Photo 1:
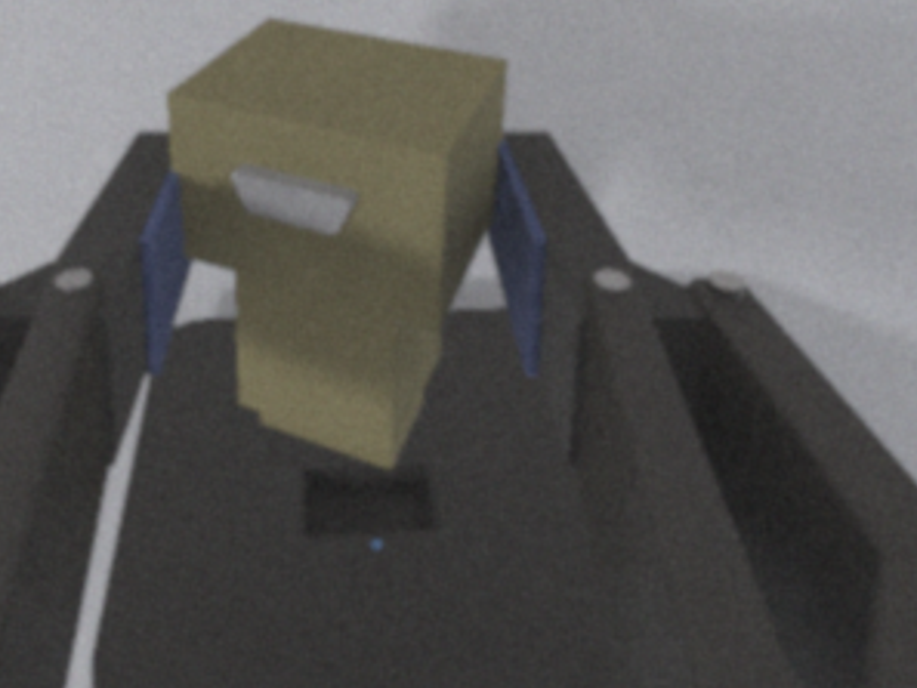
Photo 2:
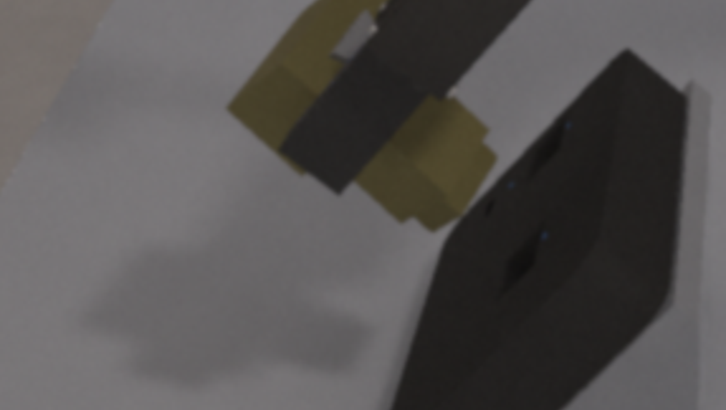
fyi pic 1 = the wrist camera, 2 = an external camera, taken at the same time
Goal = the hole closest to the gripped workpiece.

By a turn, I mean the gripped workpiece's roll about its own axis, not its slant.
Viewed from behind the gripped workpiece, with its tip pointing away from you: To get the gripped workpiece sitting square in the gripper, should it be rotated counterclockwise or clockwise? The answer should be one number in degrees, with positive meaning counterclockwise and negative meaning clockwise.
24
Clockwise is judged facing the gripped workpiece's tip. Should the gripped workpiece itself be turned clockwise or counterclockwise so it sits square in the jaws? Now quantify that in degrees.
24° clockwise
